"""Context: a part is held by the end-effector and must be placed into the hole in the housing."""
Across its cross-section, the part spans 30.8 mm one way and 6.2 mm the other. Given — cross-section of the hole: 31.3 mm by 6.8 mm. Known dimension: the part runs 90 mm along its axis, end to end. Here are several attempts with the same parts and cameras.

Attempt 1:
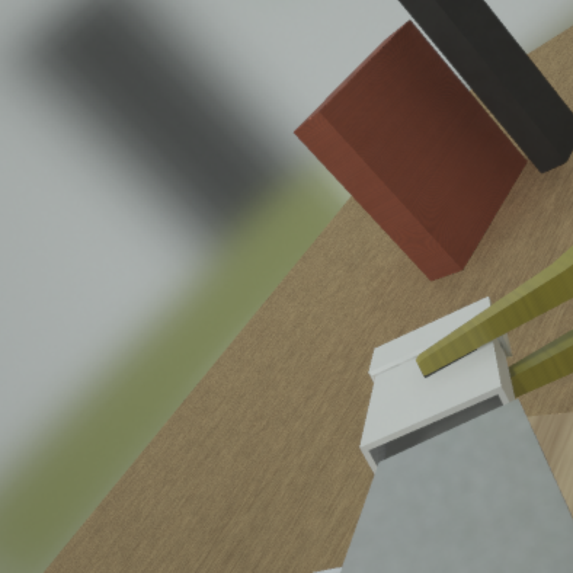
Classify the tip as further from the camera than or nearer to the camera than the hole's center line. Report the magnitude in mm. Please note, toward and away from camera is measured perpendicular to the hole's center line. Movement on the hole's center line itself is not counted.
4.3 mm nearer
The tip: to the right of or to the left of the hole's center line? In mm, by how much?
3.3 mm right
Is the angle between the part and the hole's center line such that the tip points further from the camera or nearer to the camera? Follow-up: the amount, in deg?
14.7° further

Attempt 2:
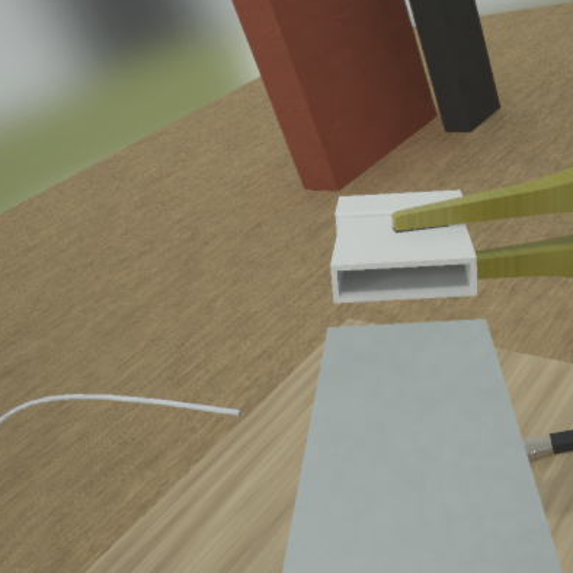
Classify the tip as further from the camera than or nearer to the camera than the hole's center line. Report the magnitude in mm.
0.0 mm
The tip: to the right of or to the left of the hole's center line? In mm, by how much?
0.0 mm
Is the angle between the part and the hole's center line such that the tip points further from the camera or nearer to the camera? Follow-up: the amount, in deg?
0.0°

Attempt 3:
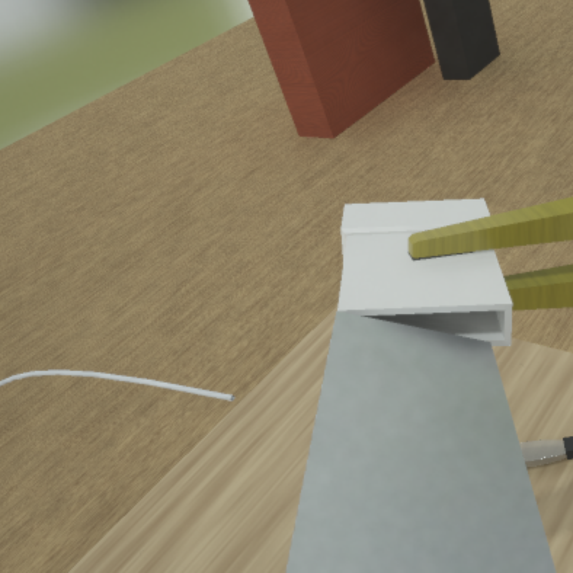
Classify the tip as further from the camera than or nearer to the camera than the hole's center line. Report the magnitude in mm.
1.5 mm further
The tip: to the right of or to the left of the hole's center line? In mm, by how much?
3.1 mm left
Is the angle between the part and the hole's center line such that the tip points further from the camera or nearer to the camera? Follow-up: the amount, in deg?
5.2° further

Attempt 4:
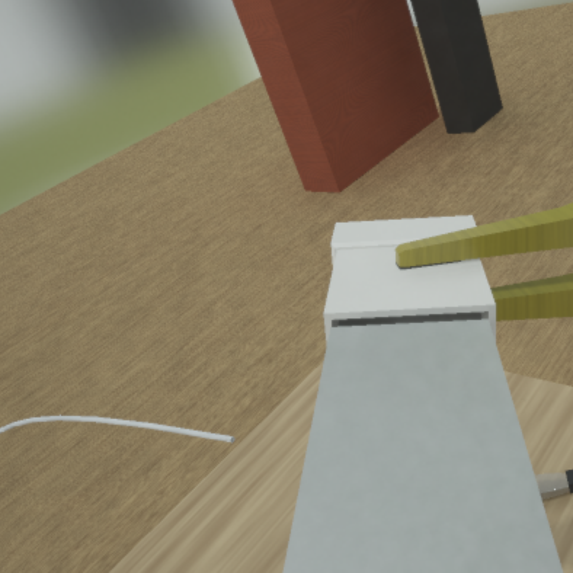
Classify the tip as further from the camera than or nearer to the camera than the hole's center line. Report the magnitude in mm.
0.2 mm nearer
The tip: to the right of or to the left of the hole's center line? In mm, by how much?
0.2 mm left
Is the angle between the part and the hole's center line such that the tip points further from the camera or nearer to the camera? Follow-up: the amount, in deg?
0.0°

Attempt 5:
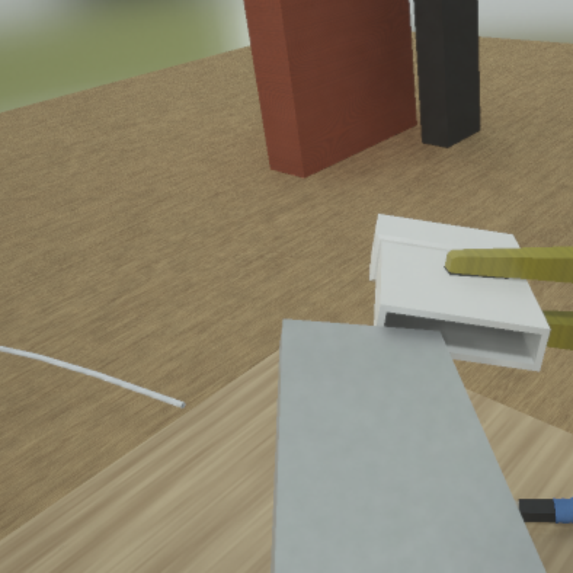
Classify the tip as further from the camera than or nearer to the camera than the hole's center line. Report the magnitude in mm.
2.4 mm nearer
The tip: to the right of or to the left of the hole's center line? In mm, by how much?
19.8 mm left

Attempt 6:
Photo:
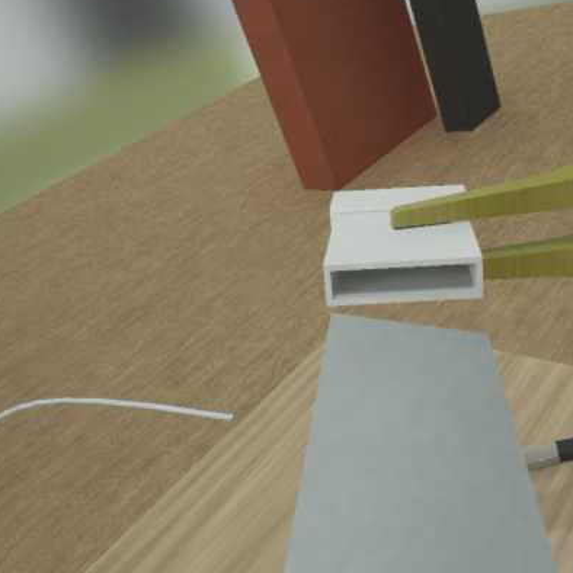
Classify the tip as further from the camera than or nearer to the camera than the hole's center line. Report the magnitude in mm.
5.0 mm further
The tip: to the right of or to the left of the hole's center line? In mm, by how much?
0.2 mm right
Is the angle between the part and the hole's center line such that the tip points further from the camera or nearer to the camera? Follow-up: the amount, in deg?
0.0°

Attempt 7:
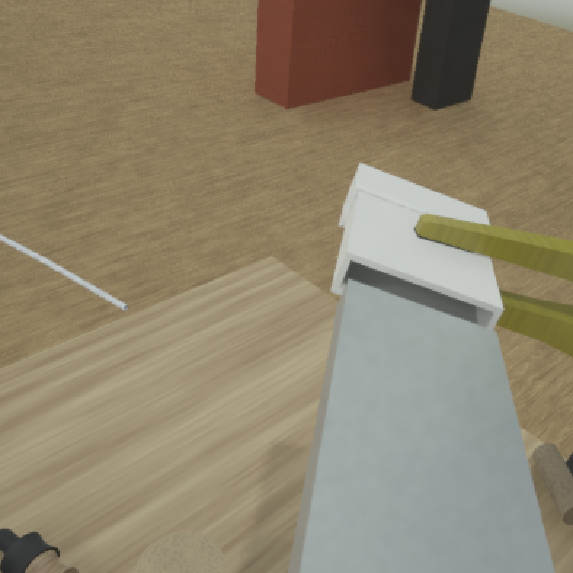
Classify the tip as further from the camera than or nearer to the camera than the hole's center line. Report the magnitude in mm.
0.2 mm further
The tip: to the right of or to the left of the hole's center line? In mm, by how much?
0.1 mm left
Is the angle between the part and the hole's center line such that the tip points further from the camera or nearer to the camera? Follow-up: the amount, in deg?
0.1° further
